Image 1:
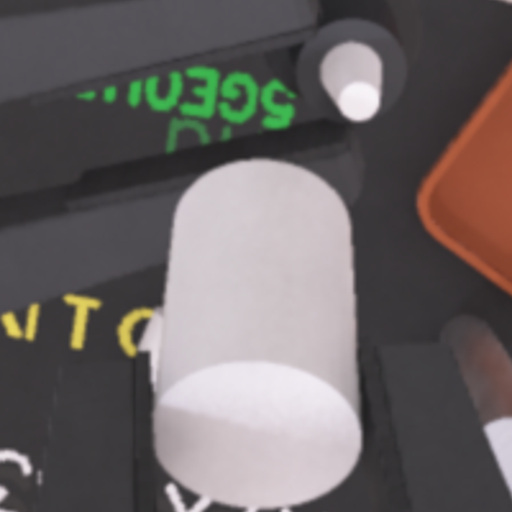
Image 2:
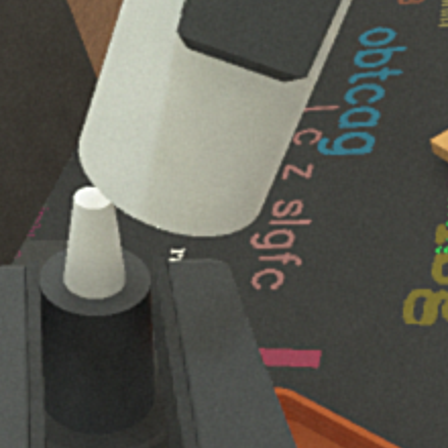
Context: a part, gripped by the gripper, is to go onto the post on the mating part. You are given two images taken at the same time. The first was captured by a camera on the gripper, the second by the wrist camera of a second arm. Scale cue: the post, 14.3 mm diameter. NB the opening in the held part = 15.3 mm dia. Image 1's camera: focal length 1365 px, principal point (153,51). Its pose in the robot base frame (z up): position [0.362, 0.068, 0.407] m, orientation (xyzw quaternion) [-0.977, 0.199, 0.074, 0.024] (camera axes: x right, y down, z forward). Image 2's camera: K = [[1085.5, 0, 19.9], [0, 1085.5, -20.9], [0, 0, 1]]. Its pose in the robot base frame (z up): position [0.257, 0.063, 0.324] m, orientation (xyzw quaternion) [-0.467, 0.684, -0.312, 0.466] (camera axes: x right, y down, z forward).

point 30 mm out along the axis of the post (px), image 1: (386,208)
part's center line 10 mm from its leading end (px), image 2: (201,87)
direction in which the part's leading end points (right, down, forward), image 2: [-0.22, 0.85, 0.48]
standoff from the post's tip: 11.8 mm
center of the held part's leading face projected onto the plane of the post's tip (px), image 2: (168,270)
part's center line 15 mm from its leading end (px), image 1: (258,330)
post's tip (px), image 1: (359,101)
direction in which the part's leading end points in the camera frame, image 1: [0.09, -0.53, 0.84]
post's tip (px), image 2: (93,197)
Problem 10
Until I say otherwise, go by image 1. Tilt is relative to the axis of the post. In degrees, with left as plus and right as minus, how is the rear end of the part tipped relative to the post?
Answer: +4°
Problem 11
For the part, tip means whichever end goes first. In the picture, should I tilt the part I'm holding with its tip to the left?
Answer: Yes
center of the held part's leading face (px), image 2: (170,170)
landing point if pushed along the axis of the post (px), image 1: (260,186)
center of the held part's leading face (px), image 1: (261,228)
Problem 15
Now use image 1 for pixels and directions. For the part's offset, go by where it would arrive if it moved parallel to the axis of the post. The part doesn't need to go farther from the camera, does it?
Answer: No, it doesn't.
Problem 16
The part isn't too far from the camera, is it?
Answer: Yes, it is.
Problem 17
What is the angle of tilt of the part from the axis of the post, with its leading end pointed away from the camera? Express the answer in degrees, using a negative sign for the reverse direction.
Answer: -16
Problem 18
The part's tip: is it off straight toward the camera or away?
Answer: Toward, by 16°.
